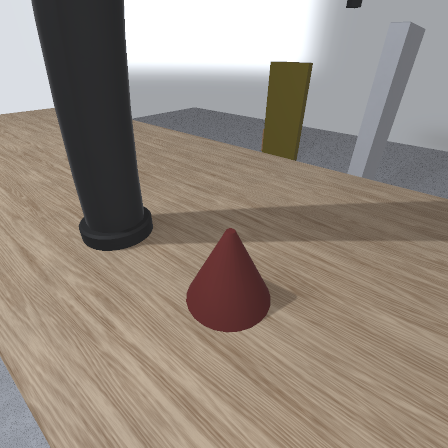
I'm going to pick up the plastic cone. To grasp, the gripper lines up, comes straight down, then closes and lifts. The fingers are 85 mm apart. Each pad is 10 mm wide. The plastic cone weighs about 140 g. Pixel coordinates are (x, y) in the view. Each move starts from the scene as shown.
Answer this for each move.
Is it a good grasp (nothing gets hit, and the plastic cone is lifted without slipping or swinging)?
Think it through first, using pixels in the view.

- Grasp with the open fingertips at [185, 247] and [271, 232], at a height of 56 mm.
Way in: clear.
The fingers overlap it by 6 mm from their tips.
They only catch its edge, so the first finger pushes it aside.
Answer: No.

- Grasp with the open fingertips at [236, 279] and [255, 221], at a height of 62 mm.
Way in: clear.
The fingers overlap it by 5 mm from their tips.
They meet a corner or a slope.
That's too steep for friction to hold.
Answer: No.
